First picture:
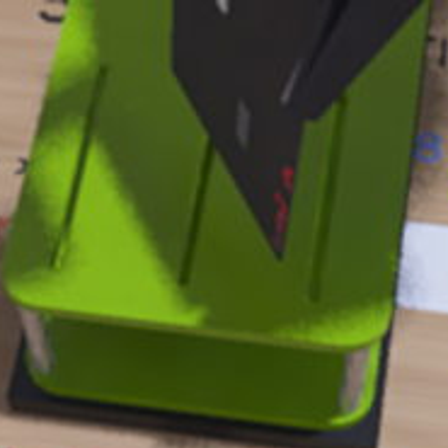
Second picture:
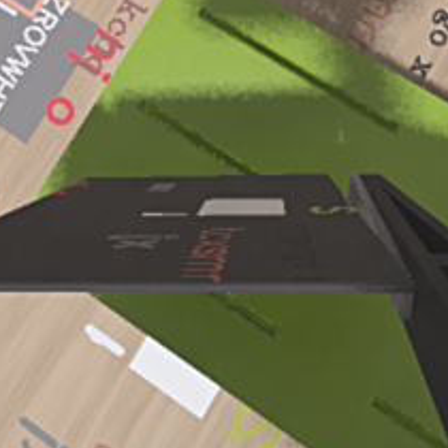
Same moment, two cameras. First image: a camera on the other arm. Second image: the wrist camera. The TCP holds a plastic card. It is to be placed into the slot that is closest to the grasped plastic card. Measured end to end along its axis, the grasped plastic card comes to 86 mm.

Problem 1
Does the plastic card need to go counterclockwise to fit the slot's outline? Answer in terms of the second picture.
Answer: No
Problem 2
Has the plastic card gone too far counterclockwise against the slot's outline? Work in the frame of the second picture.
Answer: Yes
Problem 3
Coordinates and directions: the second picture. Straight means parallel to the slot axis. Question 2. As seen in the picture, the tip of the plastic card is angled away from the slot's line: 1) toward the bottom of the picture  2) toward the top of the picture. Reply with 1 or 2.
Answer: 2
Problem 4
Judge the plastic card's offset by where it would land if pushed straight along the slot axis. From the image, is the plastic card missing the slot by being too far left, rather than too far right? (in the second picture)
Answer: Yes
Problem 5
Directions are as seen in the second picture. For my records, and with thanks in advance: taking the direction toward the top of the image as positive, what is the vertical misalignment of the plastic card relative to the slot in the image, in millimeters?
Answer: -2 mm
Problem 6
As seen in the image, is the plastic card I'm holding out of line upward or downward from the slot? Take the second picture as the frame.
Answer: downward
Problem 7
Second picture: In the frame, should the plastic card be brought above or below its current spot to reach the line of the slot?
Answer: Above
